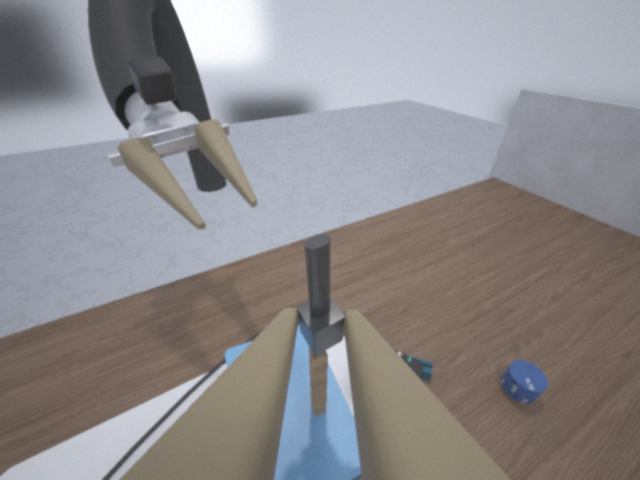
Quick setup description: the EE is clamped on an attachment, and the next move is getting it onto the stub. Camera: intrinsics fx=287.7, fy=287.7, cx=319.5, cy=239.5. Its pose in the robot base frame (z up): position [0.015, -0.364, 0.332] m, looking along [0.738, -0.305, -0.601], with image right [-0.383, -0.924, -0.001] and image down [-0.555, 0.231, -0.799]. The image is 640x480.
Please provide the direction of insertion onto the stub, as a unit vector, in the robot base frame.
[0.00, 0.00, -1.00]

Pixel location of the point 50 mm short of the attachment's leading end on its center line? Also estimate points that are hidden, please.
[318, 265]

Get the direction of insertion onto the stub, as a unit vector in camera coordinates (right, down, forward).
[0.00, 0.80, 0.60]

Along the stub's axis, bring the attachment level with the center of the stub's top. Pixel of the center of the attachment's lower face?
[321, 348]

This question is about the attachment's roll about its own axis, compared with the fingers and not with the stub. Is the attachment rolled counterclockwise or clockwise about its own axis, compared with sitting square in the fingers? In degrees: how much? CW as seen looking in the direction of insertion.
counterclockwise, 31.0°

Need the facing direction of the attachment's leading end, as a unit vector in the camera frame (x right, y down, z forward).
[0.02, 0.74, 0.67]

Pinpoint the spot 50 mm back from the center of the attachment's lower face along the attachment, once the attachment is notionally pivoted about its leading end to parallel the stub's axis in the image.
[321, 256]

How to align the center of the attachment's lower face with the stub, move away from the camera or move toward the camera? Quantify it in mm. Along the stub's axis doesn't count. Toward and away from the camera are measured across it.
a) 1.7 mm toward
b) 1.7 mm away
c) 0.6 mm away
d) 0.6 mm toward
a

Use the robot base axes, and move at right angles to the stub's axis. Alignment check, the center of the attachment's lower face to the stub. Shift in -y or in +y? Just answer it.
+y

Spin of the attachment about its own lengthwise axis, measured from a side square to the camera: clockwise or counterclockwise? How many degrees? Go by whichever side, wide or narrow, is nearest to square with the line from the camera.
counterclockwise, 28.1°

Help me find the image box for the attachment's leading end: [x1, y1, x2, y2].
[299, 315, 344, 357]

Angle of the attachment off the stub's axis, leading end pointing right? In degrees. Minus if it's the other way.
1.3

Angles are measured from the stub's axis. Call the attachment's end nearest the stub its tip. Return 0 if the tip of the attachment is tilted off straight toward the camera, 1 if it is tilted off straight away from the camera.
1

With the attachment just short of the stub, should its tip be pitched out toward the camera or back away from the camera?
Out toward the camera

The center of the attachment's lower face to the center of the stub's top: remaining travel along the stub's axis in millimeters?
11.1 mm

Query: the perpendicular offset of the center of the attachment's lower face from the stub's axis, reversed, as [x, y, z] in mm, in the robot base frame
[-1.0, 2.0, 0.0]

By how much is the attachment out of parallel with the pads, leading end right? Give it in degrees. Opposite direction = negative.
1.8

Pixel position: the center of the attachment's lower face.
[321, 335]

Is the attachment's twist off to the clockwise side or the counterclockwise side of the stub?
counterclockwise

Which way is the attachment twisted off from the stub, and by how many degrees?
Counterclockwise, 7.5°

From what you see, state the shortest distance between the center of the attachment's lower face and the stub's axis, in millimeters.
2.2 mm
